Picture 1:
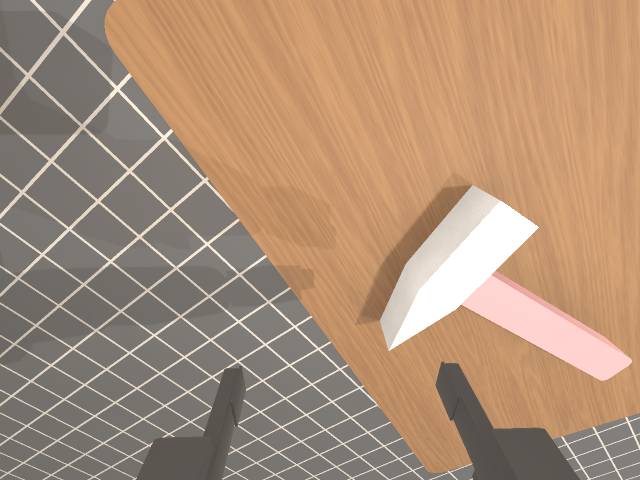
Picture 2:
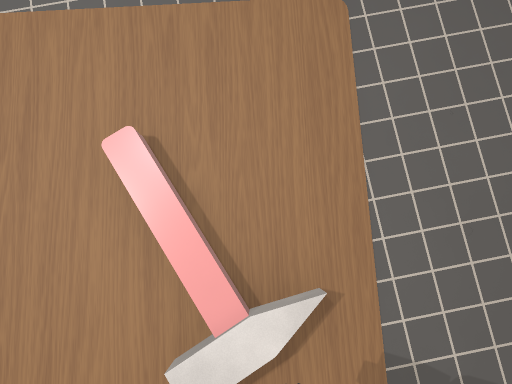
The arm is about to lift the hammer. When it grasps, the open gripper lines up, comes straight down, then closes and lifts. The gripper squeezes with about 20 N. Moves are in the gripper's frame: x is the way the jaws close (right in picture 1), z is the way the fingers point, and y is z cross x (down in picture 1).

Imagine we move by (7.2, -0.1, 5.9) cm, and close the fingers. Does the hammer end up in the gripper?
Yes.

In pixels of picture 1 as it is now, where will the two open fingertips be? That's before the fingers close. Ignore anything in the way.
(391, 284) and (521, 281)

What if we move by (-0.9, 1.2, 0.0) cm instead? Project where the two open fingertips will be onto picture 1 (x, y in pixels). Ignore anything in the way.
(225, 398) and (411, 394)

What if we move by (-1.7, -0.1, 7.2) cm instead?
(239, 275) and (364, 273)

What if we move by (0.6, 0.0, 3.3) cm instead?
(269, 319) and (423, 317)

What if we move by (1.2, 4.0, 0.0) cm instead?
(282, 437) and (449, 433)
